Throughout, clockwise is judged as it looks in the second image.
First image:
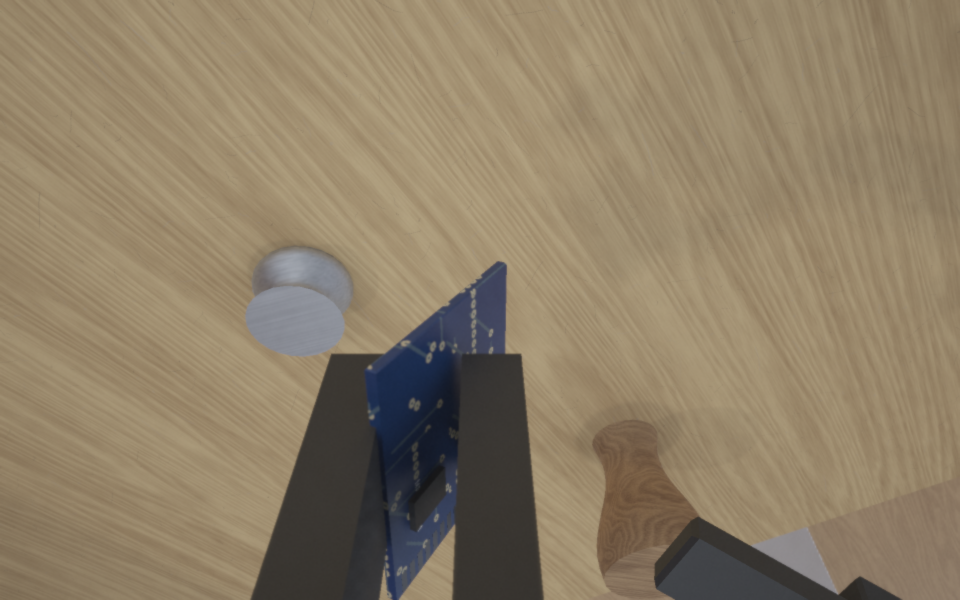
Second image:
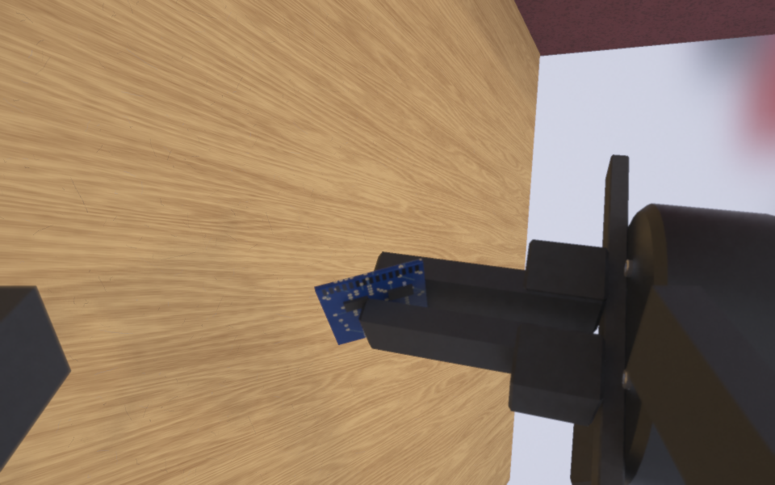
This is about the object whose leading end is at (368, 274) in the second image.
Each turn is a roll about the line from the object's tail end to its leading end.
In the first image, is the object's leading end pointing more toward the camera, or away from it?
Away

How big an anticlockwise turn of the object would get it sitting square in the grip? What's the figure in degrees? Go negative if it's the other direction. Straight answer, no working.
-28

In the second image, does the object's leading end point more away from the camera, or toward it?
Toward
